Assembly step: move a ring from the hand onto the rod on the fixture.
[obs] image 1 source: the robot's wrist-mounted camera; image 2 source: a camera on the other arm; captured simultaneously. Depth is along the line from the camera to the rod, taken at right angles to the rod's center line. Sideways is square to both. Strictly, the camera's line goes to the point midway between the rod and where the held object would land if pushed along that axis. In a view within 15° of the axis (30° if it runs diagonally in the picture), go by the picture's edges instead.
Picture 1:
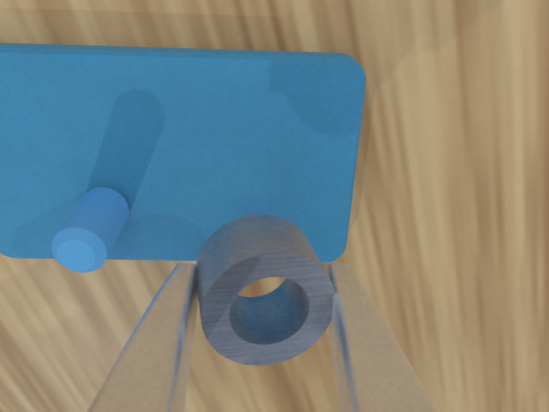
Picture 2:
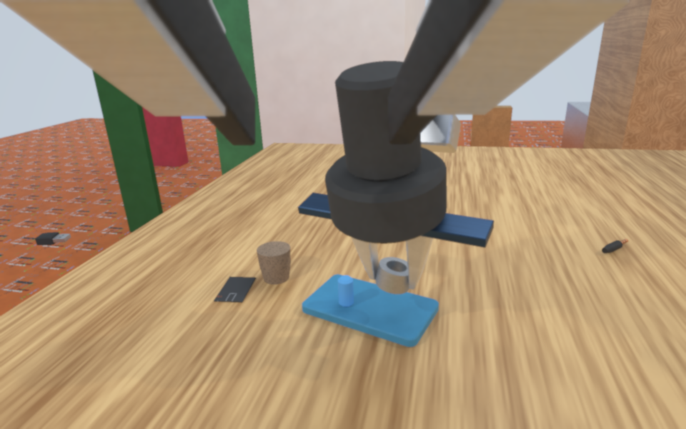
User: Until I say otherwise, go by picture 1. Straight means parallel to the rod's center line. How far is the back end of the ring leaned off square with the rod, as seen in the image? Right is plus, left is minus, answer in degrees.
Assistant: 9°
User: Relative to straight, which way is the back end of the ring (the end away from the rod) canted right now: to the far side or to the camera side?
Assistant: Camera side
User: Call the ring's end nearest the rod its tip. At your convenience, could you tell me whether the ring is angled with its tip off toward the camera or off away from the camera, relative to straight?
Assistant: Away
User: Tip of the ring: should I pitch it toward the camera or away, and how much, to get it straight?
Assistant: Toward, 7°
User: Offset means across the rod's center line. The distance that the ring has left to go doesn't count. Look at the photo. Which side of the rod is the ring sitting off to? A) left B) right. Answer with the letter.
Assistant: B
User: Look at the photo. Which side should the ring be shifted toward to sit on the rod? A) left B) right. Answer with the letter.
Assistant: A
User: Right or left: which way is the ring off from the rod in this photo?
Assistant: It's off to the right.
